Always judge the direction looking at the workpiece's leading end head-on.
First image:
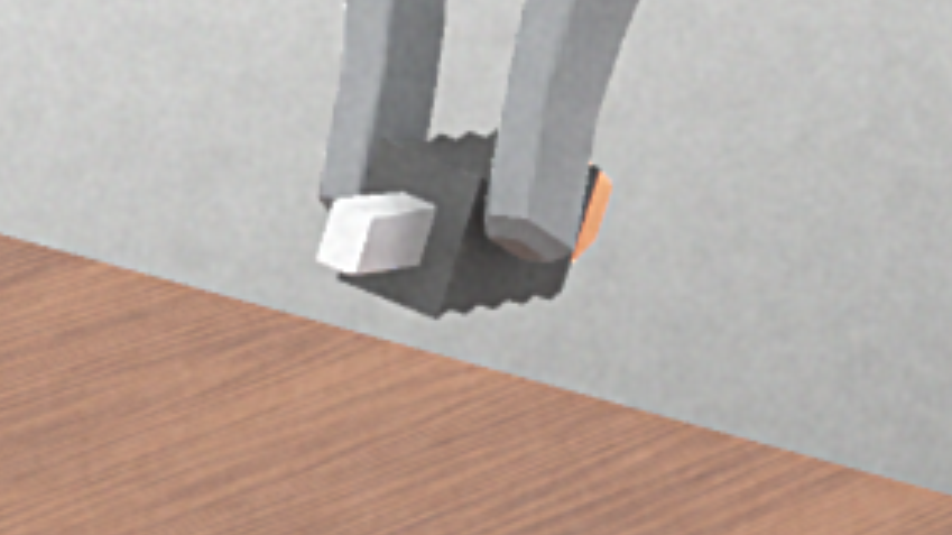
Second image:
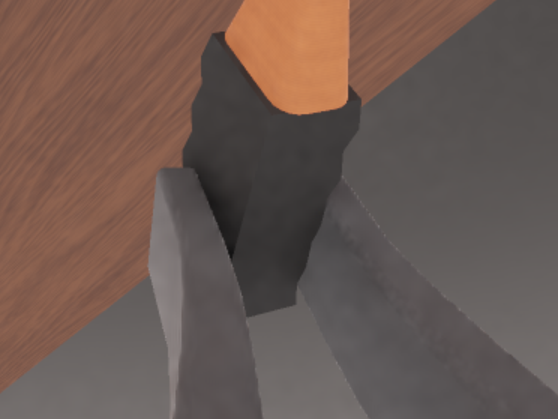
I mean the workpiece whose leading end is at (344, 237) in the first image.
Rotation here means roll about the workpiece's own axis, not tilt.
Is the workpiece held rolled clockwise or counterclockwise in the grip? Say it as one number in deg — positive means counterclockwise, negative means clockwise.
-15

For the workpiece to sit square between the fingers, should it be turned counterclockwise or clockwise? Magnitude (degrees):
counterclockwise, 15 degrees
